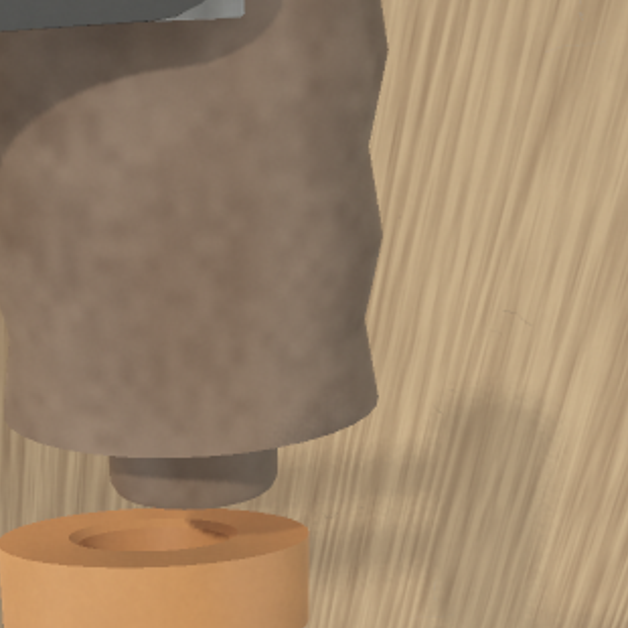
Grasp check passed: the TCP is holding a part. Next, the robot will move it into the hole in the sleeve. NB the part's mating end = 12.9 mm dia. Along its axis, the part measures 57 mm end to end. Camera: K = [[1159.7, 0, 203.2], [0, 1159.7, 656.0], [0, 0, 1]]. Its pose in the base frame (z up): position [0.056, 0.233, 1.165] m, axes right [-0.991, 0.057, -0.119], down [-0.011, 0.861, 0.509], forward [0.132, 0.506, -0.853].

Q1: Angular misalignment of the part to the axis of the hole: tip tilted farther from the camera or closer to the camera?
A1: Farther
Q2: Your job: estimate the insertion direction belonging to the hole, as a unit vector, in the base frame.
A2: [0.00, 0.97, 0.23]
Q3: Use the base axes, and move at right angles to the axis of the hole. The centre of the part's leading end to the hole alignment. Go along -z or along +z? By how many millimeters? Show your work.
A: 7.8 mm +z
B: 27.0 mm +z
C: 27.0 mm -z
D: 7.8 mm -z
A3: Move right ≈ -3.5 mm, along [-0.99, 0.04, -0.16]
Move farther from the camera ≈ 8.7 mm, along [0.16, 0.23, -0.96]
z: -3.5 × -0.16 + 8.7 × -0.96 = -7.8 mm
So: D
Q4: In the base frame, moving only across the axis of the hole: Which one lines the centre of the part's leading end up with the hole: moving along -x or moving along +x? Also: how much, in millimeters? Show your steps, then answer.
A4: Move right ≈ -3.5 mm, along [-0.99, 0.04, -0.16]
Move farther from the camera ≈ 8.7 mm, along [0.16, 0.23, -0.96]
x: -3.5 × -0.99 + 8.7 × 0.16 = 4.9 mm
So: 4.9 mm +x
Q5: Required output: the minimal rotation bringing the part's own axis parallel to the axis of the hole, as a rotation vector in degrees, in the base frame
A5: [11, 0, 1]
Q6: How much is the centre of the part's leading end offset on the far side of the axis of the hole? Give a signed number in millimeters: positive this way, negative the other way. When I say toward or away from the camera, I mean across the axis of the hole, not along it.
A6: -8.7
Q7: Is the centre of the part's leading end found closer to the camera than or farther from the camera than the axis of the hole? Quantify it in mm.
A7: 8.7 mm closer
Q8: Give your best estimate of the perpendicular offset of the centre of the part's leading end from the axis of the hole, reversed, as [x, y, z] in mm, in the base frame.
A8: [4.8, 1.9, -7.8]
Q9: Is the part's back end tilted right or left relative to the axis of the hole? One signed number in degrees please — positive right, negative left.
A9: -1
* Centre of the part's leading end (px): (194,481)
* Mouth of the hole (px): (153,533)
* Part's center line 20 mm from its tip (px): (181,206)
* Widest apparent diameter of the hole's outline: 154 px
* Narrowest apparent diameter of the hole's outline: 29 px
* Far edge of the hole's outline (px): (154,520)
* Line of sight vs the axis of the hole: 79°
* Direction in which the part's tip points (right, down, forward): [0.04, 0.88, 0.47]
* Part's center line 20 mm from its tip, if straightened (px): (186,204)
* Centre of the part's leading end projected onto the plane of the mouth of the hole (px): (196,553)
